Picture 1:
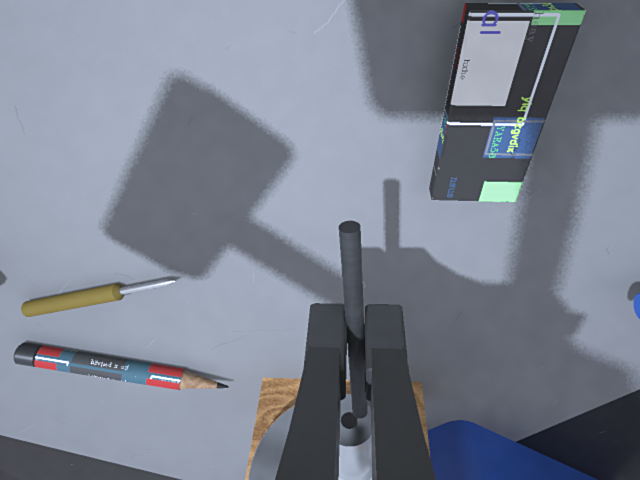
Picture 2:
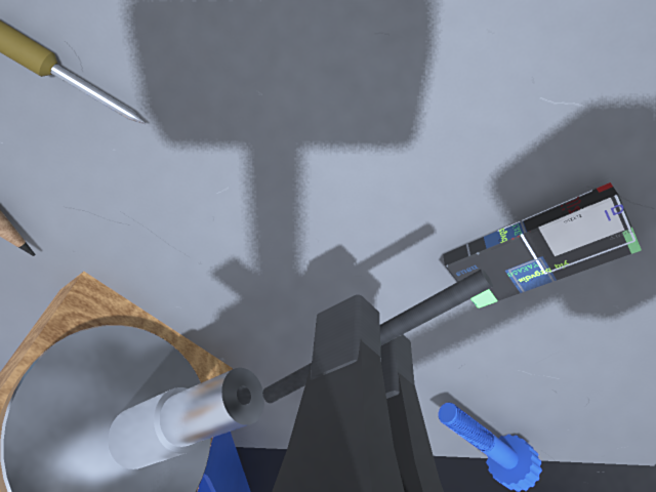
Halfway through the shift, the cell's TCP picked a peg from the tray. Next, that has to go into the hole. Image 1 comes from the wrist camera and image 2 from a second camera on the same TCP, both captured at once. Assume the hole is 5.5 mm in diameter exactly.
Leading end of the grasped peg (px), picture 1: [359, 411]
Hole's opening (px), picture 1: [349, 420]
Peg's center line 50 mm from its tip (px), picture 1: [353, 294]
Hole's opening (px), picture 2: [244, 395]
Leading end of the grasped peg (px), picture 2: [268, 395]
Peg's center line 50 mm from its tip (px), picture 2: [413, 317]
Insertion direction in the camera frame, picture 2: [-0.77, 0.42, 0.48]
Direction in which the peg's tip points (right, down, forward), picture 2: [-0.75, 0.51, 0.42]
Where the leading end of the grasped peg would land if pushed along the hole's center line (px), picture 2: [252, 401]
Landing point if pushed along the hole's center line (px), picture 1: [359, 421]
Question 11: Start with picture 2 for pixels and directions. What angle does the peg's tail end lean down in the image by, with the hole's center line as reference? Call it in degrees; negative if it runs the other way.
-6
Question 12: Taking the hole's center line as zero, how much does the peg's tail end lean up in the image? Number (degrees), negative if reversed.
6
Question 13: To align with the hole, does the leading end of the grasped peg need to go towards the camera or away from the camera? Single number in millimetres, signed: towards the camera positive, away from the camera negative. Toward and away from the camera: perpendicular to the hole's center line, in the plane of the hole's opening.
2.3
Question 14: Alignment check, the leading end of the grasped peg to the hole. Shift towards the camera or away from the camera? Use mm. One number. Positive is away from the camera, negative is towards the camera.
-2.3
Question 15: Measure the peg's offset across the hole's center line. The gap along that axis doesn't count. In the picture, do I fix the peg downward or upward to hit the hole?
Fix it upward in the picture.
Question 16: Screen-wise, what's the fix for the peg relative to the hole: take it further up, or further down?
Take it further up on the screen.
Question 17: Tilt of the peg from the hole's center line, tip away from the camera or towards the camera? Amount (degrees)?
Towards, 2 degrees
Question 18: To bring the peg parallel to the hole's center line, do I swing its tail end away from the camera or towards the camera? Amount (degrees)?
Towards, 2 degrees
